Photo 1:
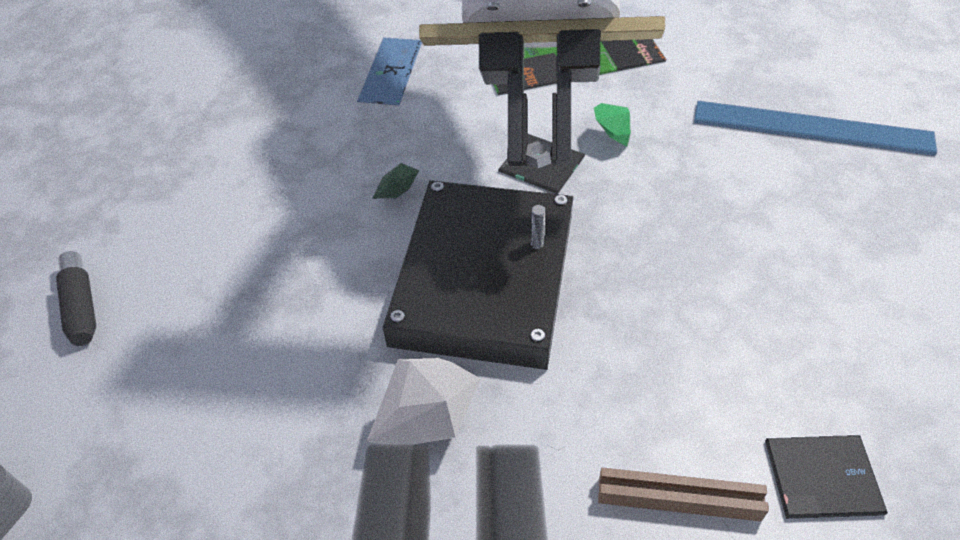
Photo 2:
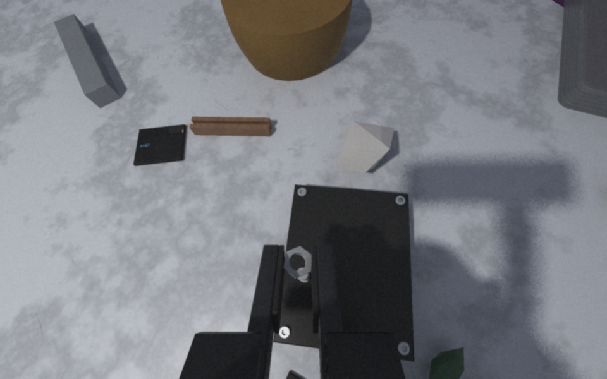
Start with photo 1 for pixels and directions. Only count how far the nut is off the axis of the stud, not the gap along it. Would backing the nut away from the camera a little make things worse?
No
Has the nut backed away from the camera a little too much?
No
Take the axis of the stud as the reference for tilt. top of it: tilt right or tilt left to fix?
right
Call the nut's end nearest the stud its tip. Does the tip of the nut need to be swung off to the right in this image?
No.
